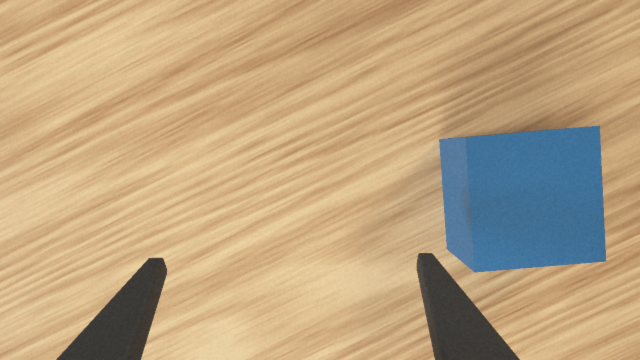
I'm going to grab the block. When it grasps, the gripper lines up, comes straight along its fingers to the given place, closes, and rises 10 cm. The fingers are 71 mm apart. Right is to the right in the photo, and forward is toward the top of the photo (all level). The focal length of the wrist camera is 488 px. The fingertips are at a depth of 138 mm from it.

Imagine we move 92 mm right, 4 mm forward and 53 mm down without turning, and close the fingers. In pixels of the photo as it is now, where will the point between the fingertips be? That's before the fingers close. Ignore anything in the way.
(537, 220)

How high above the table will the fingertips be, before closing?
26 mm

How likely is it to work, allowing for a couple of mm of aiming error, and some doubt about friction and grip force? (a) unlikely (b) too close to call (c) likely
c

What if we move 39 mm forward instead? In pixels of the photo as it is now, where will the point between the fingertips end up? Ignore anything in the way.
(291, 124)

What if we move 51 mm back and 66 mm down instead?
(302, 343)

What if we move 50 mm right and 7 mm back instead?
(467, 286)

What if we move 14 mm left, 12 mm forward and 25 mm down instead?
(252, 208)

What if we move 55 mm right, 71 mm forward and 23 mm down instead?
(467, 24)

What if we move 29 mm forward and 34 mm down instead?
(297, 156)

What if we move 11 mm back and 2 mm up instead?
(291, 301)
